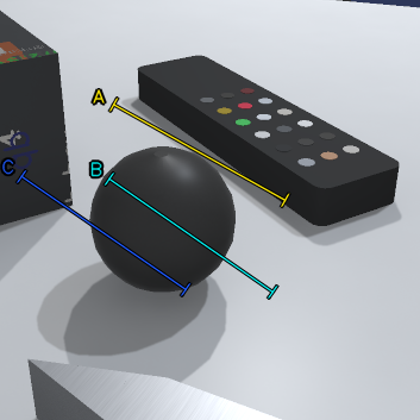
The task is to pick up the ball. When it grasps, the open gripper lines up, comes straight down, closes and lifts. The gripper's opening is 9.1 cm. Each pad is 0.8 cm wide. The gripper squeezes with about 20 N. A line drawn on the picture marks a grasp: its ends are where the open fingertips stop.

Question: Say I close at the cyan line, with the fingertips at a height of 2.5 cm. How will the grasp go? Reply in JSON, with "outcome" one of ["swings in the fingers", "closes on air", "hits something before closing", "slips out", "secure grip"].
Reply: {"outcome": "secure grip"}
